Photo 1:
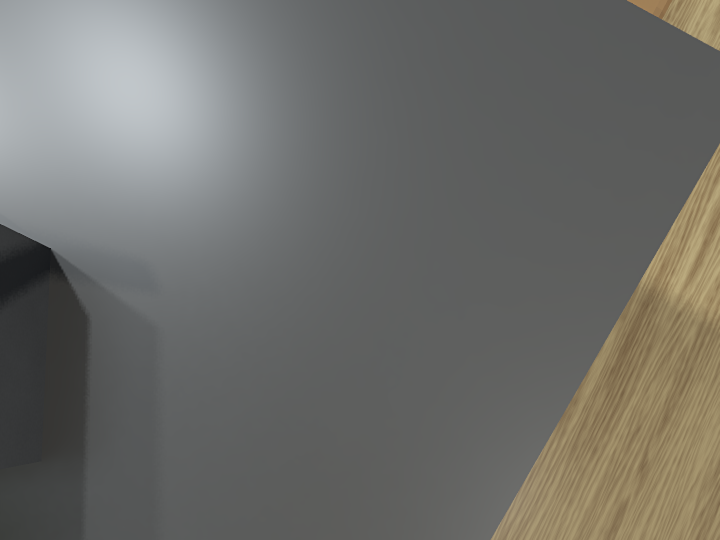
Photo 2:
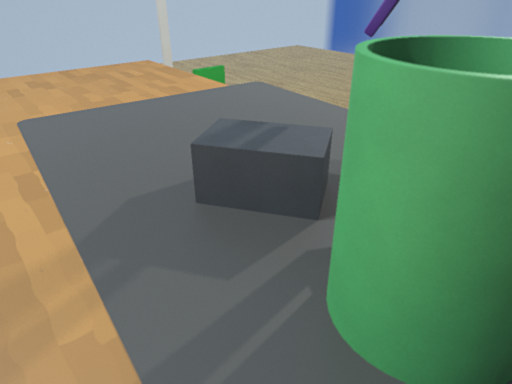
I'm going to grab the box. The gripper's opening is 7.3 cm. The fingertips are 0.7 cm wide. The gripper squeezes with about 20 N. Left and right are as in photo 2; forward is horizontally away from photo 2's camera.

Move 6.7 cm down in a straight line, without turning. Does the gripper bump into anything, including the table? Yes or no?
No
